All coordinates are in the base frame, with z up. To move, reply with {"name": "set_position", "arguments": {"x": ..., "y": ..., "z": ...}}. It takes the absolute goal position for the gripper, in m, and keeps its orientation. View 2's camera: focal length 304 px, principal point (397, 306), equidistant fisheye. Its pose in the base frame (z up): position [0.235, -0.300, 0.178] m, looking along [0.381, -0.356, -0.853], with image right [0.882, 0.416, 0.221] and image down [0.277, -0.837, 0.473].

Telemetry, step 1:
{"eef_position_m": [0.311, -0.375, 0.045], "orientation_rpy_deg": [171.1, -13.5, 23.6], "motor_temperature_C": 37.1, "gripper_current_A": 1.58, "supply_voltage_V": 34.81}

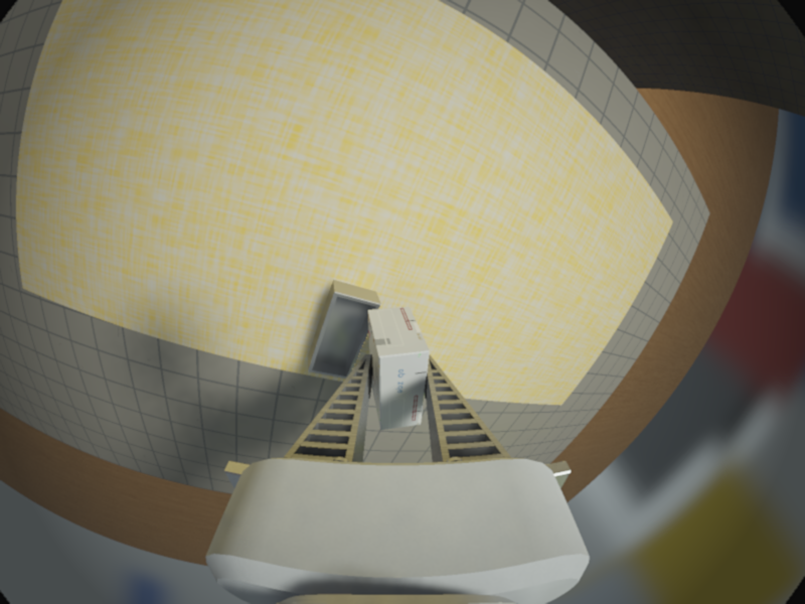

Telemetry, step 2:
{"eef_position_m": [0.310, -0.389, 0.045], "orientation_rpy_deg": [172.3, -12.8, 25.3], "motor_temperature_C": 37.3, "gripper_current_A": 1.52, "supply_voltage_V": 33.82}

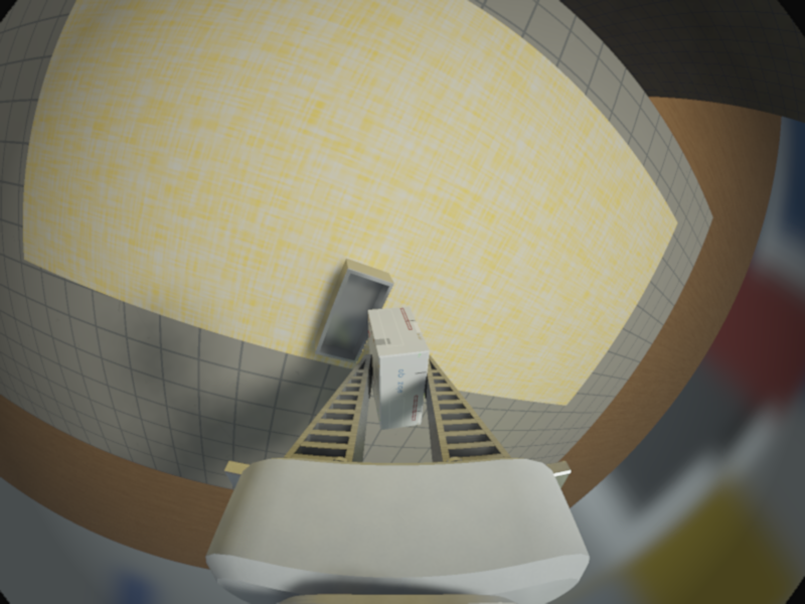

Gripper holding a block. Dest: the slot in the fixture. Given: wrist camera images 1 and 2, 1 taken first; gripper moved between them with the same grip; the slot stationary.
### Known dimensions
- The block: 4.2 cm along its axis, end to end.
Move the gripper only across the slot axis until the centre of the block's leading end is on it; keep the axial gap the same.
{"name": "set_position", "arguments": {"x": 0.285, "y": -0.383, "z": 0.045}}
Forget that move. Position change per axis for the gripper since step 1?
[-0.001, -0.014, 0.000]
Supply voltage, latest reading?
33.82 V
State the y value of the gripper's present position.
-0.389
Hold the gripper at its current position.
{"name": "set_position", "arguments": {"x": 0.310, "y": -0.389, "z": 0.045}}
